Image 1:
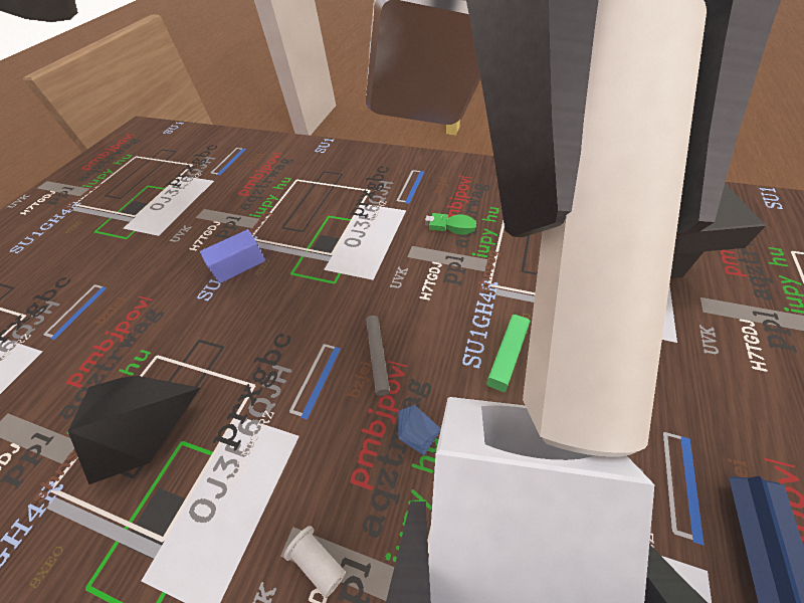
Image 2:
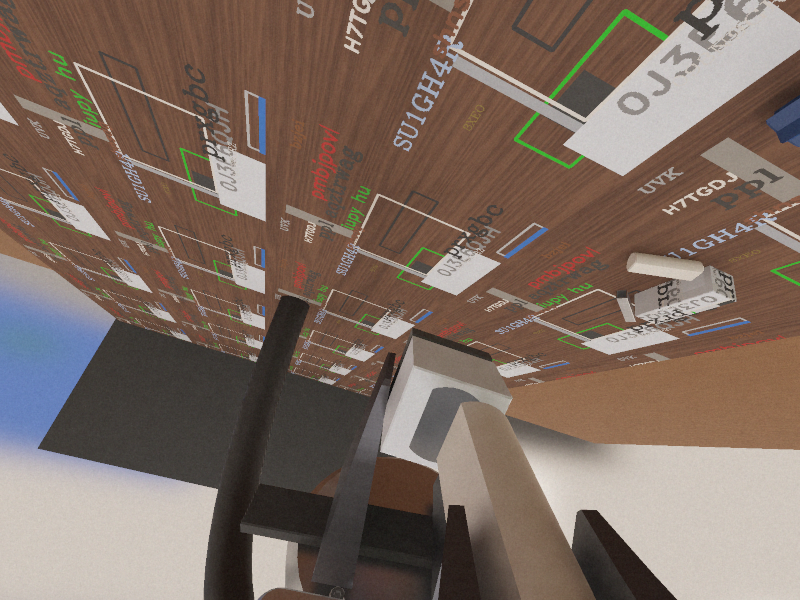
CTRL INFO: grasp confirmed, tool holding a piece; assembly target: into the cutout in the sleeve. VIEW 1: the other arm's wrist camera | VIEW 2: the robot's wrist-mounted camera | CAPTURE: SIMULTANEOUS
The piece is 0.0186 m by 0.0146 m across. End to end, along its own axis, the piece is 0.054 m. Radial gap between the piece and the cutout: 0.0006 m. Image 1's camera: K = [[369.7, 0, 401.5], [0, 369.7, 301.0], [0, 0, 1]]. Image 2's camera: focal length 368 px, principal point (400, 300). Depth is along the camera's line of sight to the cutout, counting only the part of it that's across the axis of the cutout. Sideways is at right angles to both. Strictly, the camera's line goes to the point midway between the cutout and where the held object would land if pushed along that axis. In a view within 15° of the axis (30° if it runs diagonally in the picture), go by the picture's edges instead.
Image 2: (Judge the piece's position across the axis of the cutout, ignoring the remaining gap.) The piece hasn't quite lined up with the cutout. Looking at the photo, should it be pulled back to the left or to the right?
It should be pulled back to the left.
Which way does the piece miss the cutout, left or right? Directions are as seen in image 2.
right
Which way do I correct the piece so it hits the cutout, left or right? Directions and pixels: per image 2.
left
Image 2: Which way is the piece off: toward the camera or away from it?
Away from the camera, 3.0 mm.
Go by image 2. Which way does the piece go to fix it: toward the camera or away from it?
Toward the camera, 3.0 mm.
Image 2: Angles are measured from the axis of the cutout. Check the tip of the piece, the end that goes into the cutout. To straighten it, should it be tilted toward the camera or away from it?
Away from it
